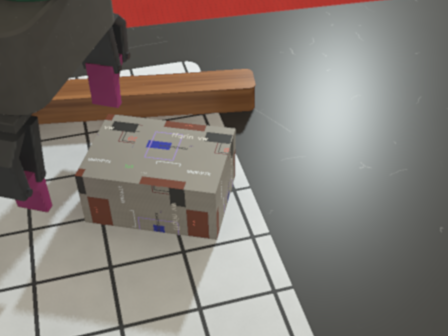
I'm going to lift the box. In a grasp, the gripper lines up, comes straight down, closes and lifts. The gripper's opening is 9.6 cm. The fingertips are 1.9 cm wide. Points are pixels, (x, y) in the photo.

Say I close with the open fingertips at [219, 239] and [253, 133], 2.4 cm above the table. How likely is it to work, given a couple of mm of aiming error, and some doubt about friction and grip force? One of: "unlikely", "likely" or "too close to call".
too close to call
